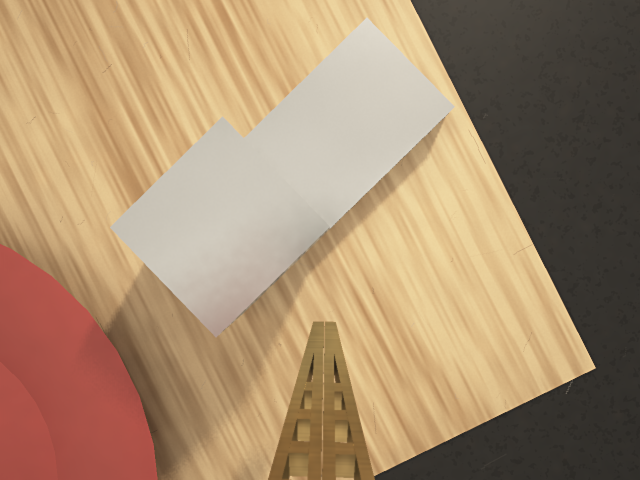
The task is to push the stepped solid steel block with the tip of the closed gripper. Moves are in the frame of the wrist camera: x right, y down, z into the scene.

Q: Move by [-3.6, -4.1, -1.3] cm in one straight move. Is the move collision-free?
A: No.

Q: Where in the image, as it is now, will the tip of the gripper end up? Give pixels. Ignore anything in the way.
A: [206, 206]

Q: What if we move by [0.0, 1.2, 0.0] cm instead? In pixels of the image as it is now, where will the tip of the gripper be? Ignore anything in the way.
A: [324, 365]

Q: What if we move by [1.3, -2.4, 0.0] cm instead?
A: [363, 260]
